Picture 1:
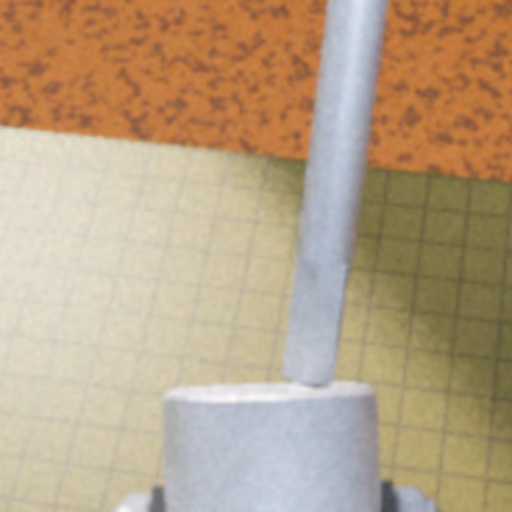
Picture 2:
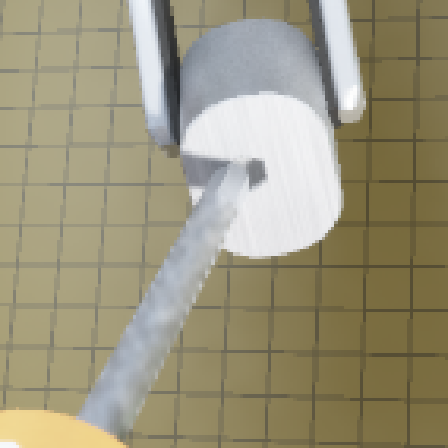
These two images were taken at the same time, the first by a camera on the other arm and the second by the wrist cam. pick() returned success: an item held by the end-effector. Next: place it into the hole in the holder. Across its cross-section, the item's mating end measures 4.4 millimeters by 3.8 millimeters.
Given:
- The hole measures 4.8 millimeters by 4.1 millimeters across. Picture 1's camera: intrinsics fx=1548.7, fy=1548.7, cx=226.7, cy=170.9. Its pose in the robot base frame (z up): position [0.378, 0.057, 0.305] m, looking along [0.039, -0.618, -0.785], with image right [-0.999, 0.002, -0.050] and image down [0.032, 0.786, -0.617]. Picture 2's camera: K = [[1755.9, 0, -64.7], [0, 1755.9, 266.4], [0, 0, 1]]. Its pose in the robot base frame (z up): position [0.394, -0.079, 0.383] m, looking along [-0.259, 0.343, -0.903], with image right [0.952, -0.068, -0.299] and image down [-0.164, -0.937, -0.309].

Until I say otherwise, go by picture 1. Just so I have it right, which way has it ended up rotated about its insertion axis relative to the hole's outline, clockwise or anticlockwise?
Clockwise
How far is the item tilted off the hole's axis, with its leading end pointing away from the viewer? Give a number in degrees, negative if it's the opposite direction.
17
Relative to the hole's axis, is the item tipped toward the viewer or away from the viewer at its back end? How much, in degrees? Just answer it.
toward, 17°
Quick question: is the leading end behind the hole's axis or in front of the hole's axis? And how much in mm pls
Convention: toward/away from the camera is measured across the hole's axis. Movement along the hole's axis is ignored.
0.0 mm
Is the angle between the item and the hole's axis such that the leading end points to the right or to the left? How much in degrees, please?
left, 9°
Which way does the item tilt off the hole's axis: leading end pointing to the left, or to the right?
left
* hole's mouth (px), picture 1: (290, 389)
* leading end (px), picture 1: (308, 379)
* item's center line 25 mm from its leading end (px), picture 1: (349, 64)
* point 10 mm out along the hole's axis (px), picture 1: (286, 261)
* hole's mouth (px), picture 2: (245, 174)
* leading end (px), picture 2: (232, 180)
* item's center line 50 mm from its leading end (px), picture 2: (126, 379)
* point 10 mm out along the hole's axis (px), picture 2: (248, 228)
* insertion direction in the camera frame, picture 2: [0.10, -0.62, 0.77]
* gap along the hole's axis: 0.7 mm
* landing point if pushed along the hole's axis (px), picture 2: (232, 176)
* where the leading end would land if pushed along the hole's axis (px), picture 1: (308, 388)
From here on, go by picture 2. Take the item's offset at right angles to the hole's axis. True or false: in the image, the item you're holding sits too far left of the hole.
True
